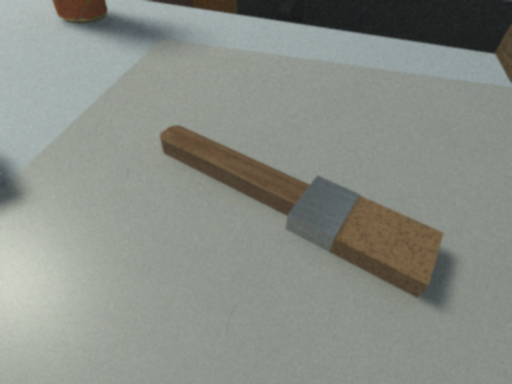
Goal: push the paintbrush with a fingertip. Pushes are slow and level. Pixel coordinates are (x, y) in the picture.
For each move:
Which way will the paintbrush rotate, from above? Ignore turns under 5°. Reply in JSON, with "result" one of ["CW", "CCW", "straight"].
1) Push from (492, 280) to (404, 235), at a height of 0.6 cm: {"result": "straight"}
